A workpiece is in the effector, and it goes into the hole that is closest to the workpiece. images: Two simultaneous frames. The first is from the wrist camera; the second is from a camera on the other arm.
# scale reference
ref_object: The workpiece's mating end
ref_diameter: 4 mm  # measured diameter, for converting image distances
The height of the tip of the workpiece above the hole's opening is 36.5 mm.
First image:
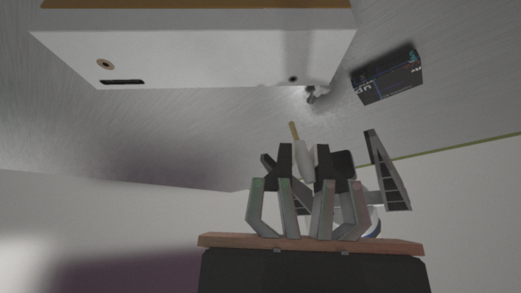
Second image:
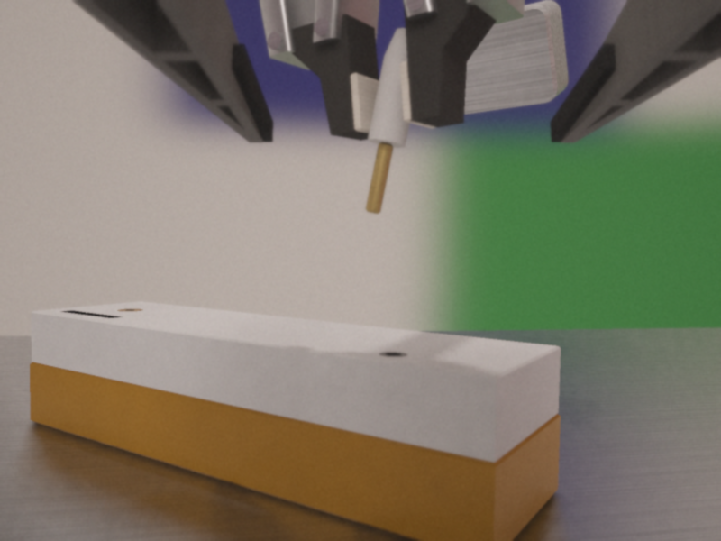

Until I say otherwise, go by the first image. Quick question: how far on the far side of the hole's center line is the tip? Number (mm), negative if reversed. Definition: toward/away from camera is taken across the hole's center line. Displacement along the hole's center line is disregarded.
2.0
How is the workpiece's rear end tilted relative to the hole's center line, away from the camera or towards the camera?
Towards
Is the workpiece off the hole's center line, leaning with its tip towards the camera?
No
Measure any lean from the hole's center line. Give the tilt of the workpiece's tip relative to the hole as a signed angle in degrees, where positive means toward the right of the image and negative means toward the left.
-10°
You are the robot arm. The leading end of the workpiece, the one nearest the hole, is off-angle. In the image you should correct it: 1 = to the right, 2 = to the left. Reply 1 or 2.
1
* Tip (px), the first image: (290, 122)
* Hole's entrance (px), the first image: (293, 79)
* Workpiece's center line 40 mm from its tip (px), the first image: (307, 173)
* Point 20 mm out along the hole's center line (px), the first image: (295, 100)
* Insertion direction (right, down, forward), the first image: [-0.05, -0.92, 0.38]
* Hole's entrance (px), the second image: (393, 354)
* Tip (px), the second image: (372, 212)
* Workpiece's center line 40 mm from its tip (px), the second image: (403, 57)
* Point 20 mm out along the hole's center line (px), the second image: (394, 277)
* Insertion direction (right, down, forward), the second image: [-0.02, 1.00, 0.06]
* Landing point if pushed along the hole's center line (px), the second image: (370, 354)
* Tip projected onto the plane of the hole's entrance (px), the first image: (286, 82)
